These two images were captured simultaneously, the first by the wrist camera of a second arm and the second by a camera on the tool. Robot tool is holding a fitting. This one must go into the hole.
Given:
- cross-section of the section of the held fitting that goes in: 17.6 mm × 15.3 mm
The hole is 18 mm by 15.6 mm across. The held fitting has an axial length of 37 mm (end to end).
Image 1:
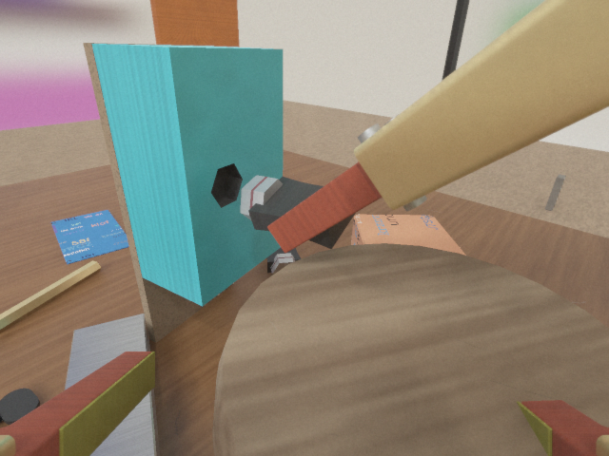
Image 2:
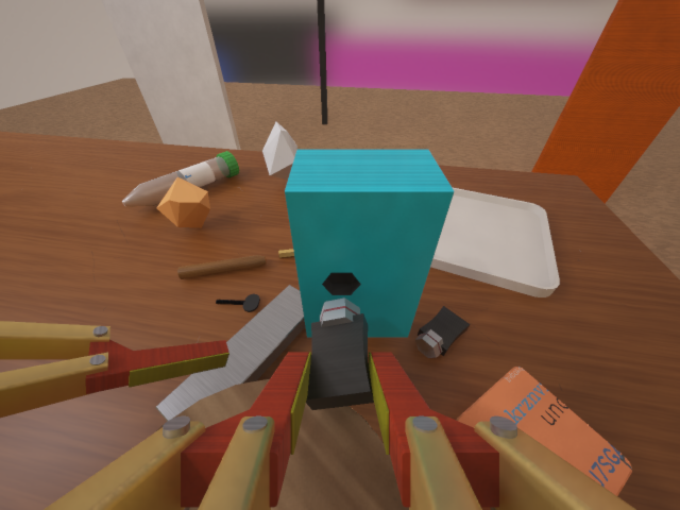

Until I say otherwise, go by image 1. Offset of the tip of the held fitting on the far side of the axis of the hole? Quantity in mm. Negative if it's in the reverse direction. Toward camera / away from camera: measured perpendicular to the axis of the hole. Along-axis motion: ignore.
+0.3
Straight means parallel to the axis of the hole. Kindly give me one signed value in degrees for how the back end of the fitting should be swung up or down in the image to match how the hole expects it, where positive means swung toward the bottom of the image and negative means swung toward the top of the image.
+3°
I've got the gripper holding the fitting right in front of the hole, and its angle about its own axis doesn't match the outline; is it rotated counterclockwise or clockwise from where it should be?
It's rotated 16° counterclockwise from where it should be.
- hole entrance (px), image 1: (227, 185)
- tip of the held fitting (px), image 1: (253, 198)
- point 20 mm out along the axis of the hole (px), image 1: (270, 196)
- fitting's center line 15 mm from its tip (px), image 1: (287, 205)
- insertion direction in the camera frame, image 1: [-0.86, -0.25, 0.44]
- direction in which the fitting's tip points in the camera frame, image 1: [-0.86, -0.20, 0.46]
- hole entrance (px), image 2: (341, 284)
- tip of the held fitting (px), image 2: (339, 310)
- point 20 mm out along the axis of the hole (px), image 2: (341, 321)
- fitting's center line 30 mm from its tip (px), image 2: (339, 380)
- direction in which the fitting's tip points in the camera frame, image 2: [0.00, -0.63, 0.77]
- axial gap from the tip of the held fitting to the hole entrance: 13.0 mm
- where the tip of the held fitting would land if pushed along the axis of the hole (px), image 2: (339, 287)
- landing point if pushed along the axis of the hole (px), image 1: (226, 191)
